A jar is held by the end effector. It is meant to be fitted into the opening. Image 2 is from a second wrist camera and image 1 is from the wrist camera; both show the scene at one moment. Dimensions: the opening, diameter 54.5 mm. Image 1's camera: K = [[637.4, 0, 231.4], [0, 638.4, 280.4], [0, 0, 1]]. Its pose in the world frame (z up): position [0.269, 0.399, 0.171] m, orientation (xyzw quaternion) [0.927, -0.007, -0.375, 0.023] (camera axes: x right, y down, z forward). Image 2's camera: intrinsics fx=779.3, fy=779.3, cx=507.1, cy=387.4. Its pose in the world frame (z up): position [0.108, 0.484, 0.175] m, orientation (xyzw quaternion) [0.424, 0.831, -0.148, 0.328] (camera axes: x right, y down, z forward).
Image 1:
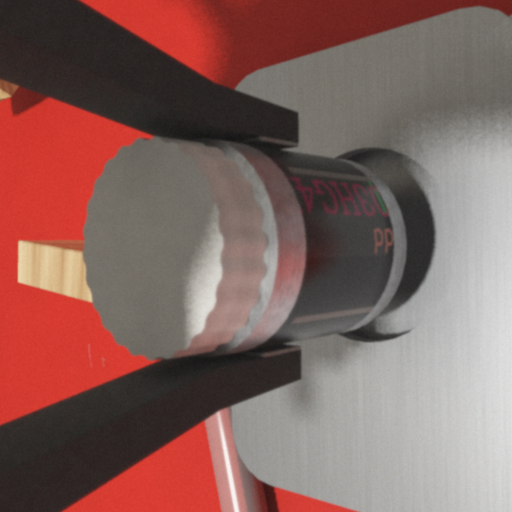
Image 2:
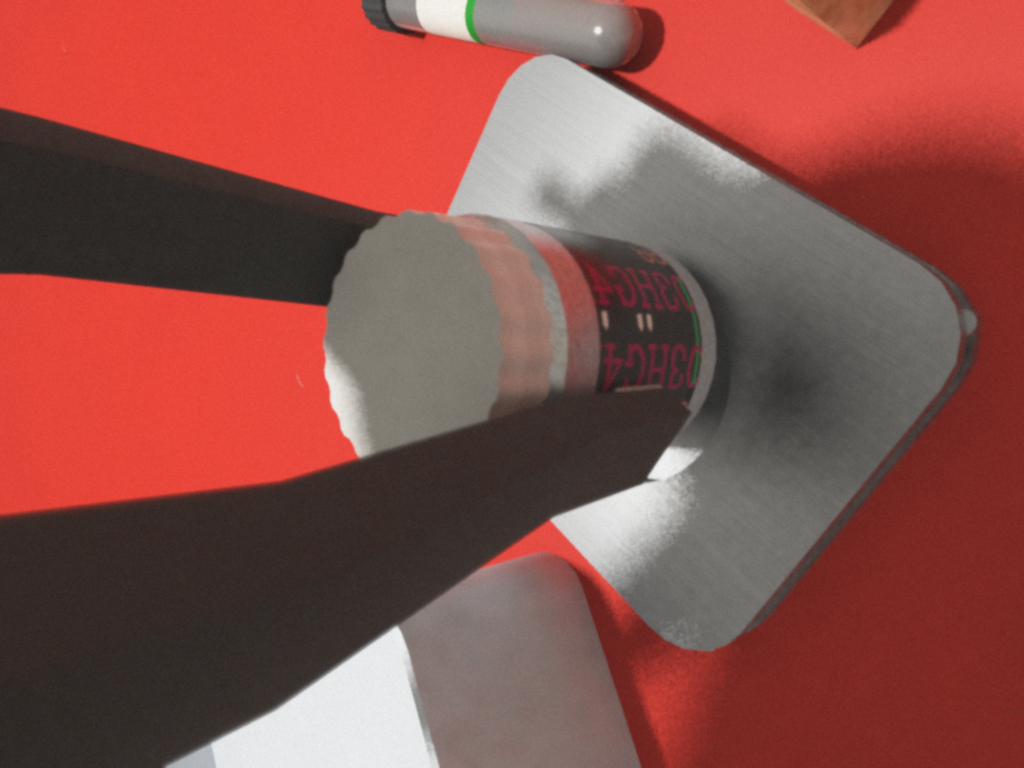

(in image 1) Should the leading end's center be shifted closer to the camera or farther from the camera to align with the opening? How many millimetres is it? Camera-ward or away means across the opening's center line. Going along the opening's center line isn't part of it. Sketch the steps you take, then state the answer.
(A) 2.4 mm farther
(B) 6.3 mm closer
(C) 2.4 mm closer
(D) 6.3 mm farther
Image 1: leading end at x=332, y=246, opening at x=363, y=245
Image 2: leading end at x=624, y=349, opening at x=625, y=371
Let g be the gap along the axis, d the offset away from image 1's camera, and s the offset downward in image 1
s ≈ 0.1 mm
In image 1 it looks 8.5 mm out along the axis: 0.54 g + 0.84 d = 8.5
In image 2 it looks 0.1 mm out along the axis: 0.55 g - 0.52 d + 0.65 s = 0.1
Solving: g = 6.0 mm, d = 6.3 mm
So: B
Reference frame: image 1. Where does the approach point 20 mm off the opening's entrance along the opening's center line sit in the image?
x=320, y=246
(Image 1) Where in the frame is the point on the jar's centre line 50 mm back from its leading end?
x=202, y=248
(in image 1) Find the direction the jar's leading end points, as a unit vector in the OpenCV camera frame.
[0.69, -0.05, 0.72]
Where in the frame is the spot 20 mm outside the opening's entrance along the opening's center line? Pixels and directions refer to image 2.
x=575, y=372
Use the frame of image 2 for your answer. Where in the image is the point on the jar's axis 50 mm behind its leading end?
x=472, y=348
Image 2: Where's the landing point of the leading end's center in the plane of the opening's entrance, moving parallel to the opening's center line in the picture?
x=638, y=349
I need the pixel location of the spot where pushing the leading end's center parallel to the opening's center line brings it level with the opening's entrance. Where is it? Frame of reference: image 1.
x=344, y=246
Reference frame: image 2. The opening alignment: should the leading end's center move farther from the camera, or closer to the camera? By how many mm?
farther, 3.7 mm
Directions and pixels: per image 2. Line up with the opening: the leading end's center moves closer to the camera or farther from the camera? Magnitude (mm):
farther, 3.7 mm
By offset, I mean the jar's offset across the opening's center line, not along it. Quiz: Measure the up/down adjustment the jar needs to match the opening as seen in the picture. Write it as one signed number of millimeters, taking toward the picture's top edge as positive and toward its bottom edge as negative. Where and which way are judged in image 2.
-5.1 mm
